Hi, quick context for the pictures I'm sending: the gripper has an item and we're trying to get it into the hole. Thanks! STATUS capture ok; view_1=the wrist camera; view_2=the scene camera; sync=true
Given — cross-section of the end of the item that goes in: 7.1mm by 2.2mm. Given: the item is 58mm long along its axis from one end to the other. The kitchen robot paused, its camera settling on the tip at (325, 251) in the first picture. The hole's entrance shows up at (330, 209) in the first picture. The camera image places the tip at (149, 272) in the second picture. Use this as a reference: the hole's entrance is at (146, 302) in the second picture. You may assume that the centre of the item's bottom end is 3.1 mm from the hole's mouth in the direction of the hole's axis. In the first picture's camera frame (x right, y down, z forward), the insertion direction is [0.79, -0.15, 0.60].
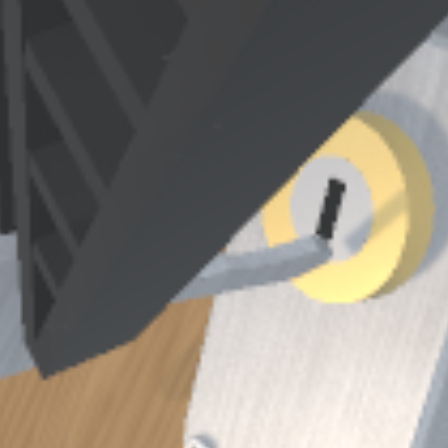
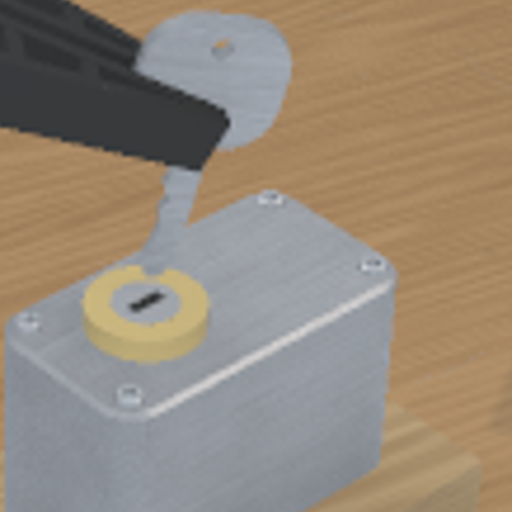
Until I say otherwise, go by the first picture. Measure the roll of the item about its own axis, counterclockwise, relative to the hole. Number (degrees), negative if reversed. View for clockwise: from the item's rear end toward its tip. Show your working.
Across its tip, its midline runs from (322, 244) to (329, 259)
Matched to the hole, that would run from (320, 247) to (331, 255)
So it's rolled about 32° clockwise
=> -32
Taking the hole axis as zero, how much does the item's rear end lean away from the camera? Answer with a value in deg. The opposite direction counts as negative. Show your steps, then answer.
Tip at (325, 251)
30 mm back along its center line: (103, 292)
If it were straight, that would be at (135, 283)
The difference has a component of 38.1 px away from the camera
At about 5.87 px/mm, that's 38.1 / 5.87 = 6.5 mm
Its rear end leans asin(6.5 / 30) = 13° that way, so its tip points towards the camera
=> 13
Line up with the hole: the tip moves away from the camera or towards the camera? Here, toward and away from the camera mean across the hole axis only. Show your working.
The first picture: tip at (325, 251), hole at (330, 209)
The second picture: tip at (149, 272), hole at (146, 302)
Let g be the gap along the axis, d the offset away from the first picture's camera, and s the offset downward in the first picture
s ≈ 4.9 mm
In the first picture it looks 1.2 mm out along the axis: 0.67 g + 0.75 d - 0.02 s = 1.2
In the second picture it looks 5.5 mm out along the axis: 0.8 g - 0.18 d + 0.57 s = 5.5
Solving: g = 3.1 mm, d = -1.1 mm
=> away
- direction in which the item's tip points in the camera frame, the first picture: [0.89, -0.18, 0.41]
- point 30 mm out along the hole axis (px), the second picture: (150, 165)
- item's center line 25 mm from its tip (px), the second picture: (182, 166)
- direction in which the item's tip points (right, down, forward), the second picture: [-0.21, 0.76, 0.62]
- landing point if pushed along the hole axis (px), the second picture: (149, 286)
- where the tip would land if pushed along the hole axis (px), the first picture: (343, 248)
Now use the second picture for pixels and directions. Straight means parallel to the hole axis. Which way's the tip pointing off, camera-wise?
Away from the camera.
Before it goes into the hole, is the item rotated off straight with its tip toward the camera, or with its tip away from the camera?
It's rotated with its tip away from the camera.
